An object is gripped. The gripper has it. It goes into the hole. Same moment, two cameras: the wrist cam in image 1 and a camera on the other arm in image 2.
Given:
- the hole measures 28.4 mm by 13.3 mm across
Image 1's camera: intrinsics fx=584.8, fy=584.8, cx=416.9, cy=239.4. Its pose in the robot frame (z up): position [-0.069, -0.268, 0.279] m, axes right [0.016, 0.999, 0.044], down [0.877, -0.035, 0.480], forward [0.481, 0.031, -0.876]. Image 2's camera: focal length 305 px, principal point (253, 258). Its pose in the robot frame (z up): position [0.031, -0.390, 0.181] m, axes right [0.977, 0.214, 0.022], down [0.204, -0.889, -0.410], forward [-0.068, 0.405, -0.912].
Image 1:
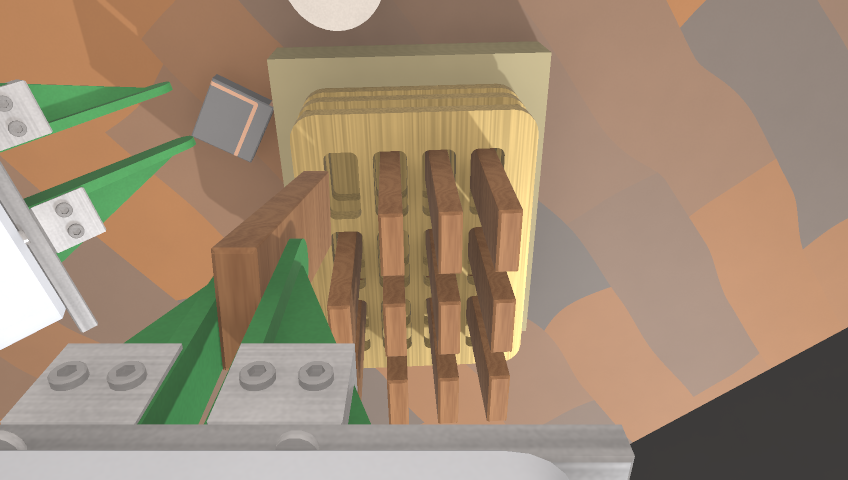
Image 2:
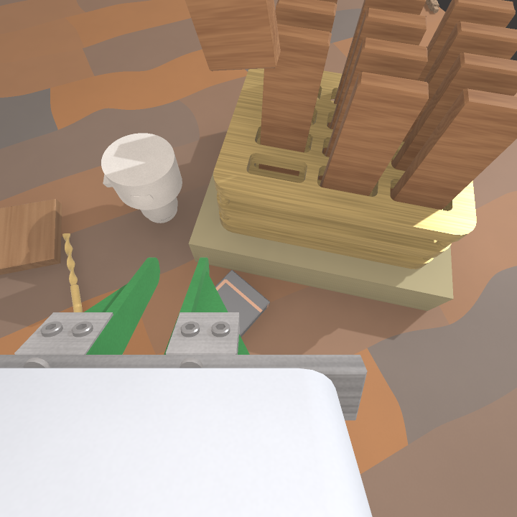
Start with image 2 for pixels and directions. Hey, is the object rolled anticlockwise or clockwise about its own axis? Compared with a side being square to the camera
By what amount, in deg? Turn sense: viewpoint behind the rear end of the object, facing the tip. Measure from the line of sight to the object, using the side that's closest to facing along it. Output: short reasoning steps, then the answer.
Across its tip, its midline runs from (214, 64) to (277, 61)
Square to the camera, that would run from (213, 73) to (277, 52)
So it's rolled about 23° clockwise
Answer: Clockwise, 23°

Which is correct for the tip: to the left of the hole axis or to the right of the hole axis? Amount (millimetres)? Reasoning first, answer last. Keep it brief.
Tip at (244, 63), hole at (277, 167)
Gap along the axis ≈ 50.2 mm
Pushed straight in, it lands at (245, 166)
Its miss has a component of 31.6 px to the left
Scale that way ≈ 2.08 px/mm
Offset = 31.6 / 2.08 = 15.2 mm
Answer: Left, 15.2 mm

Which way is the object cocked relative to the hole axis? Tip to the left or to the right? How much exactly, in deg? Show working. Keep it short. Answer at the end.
Tip at (244, 63)
10 mm back along its center line: (237, 30)
If it were straight, that would be at (244, 30)
The difference has a component of 7.5 px to the left
At about 3.32 px/mm, that's 7.5 / 3.32 = 2.3 mm
Its rear end leans asin(2.3 / 10) = 13° that way, so its tip points to the right
Answer: Right, 13°

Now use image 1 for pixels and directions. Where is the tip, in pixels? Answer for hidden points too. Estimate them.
(317, 207)

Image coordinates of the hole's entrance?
(342, 186)

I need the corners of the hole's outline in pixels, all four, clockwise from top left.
(322, 153), (357, 152), (361, 218), (329, 219)

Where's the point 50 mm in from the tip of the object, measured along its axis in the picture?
(280, 256)

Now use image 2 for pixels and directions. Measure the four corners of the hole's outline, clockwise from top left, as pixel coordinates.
(251, 152), (308, 162), (304, 184), (245, 172)

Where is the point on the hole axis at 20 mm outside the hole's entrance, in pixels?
(281, 135)

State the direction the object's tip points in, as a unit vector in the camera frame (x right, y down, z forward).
[0.21, 0.41, 0.89]

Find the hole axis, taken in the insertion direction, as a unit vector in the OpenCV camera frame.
[-0.02, 0.41, 0.91]

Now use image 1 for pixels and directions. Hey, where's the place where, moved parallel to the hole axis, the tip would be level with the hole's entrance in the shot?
(331, 151)
